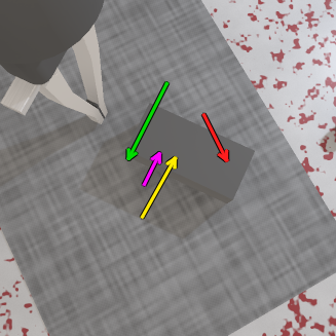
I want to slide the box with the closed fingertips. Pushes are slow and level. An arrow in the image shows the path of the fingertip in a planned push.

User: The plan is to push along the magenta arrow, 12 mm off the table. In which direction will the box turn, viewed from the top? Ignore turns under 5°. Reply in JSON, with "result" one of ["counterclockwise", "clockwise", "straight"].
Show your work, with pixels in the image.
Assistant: The push goes from [144, 184] to [159, 153].
In the image, it goes mostly up.
The center of mass is at [189, 154].
The push's line passes left of the center of mass.
Pushing up, left of the center of mass, turns it clockwise.
Answer: {"result": "clockwise"}
